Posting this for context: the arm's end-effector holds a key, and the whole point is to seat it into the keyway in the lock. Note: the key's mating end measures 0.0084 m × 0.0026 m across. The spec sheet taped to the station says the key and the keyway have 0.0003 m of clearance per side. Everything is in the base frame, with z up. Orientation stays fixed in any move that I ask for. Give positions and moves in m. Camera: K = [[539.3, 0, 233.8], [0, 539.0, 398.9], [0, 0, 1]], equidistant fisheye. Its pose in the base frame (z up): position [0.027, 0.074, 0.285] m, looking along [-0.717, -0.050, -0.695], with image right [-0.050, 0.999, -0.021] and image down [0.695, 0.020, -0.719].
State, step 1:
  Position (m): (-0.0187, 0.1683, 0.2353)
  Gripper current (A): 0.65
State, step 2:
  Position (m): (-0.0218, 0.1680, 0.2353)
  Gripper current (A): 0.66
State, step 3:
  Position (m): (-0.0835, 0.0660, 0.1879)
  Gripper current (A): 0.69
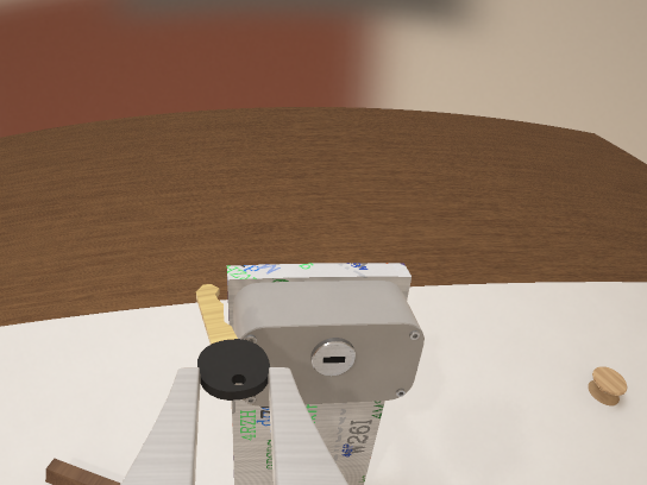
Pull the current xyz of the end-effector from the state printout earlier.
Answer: (-0.0835, 0.0660, 0.1879)
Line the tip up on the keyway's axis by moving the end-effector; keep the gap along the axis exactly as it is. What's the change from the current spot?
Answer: (-0.0044, 0.0476, -0.0395)
